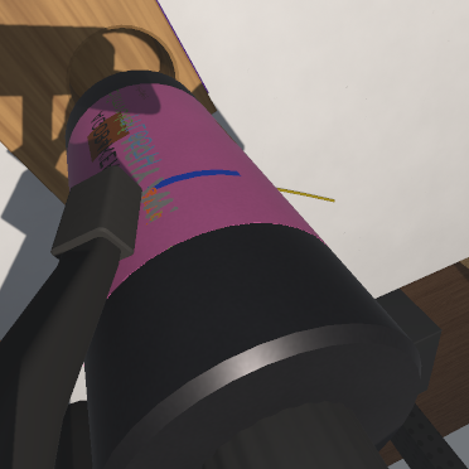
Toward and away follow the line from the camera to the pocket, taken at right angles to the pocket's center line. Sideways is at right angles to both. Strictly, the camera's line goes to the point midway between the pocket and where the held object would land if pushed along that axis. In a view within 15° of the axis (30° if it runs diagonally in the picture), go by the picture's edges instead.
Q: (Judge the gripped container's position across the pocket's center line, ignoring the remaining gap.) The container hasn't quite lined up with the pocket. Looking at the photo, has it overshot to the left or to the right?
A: It has overshot to the left.
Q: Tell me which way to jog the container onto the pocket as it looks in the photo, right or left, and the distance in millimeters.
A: Right, 7.6 millimeters
